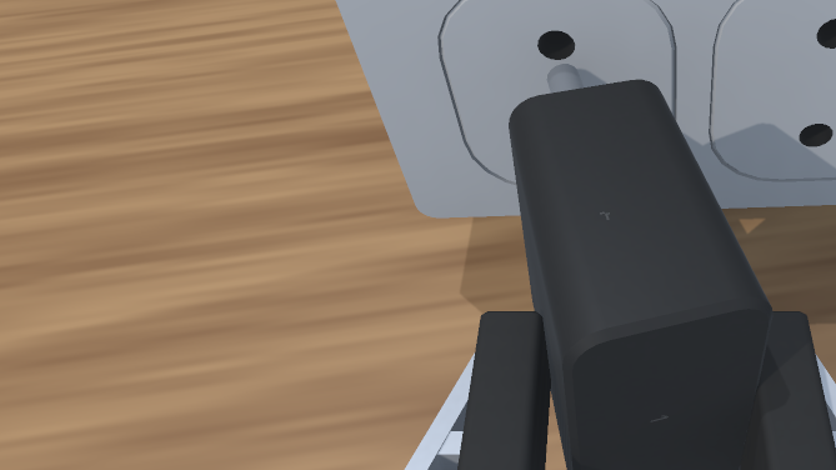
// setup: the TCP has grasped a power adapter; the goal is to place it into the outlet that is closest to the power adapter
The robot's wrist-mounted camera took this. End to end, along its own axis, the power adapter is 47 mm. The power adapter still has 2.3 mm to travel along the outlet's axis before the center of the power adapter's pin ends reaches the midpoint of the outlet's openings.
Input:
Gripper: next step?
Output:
Tilt the power adapter's tail end 14° left and 7° to the far side, pivoting on its leading end. Turn it 3° counterclockwise, as seen from its tail end. Move the power adapter 0.7 mm left and 3.9 mm to the near side. Then guide it straight in.
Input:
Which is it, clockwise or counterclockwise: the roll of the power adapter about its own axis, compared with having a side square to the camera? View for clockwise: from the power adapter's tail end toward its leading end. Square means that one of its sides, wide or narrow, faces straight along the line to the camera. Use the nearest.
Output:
clockwise
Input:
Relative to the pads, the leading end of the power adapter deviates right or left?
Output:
left
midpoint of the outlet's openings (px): [563, 98]
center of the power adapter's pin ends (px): [566, 129]
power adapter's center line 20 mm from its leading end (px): [598, 231]
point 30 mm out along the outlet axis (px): [549, 280]
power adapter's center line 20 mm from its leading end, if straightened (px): [557, 244]
